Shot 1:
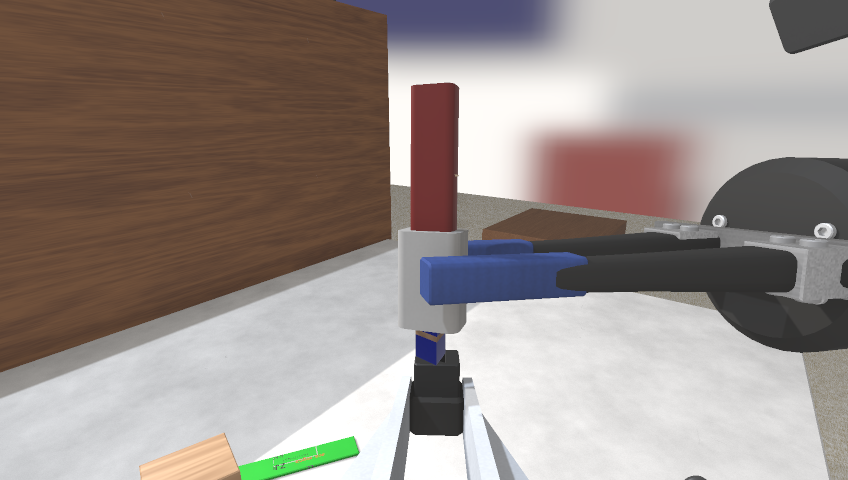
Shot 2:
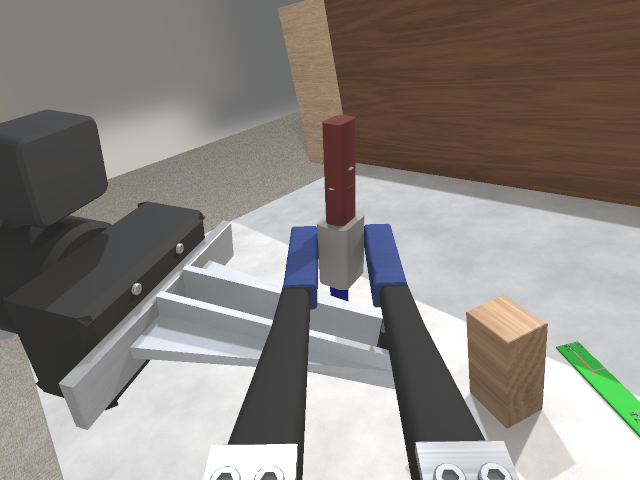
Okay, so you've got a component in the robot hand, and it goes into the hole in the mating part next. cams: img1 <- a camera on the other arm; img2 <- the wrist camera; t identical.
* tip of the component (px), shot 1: (432, 358)
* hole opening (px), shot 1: (437, 356)
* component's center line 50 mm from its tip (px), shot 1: (434, 176)
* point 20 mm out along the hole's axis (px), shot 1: (437, 298)
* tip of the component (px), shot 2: (342, 295)
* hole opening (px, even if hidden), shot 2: (398, 322)
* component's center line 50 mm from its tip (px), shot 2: (340, 183)
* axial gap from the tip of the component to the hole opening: 9 mm
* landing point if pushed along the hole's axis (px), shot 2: (342, 312)
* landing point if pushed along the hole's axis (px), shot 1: (432, 389)
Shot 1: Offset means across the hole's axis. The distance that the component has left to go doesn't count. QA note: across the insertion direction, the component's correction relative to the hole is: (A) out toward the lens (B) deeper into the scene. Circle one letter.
B
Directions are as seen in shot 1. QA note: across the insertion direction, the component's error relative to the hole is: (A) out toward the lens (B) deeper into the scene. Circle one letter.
A
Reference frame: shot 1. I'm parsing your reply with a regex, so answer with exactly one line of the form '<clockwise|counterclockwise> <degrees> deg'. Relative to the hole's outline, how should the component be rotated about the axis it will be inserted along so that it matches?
counterclockwise 17 deg
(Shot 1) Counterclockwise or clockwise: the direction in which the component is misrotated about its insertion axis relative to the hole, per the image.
clockwise
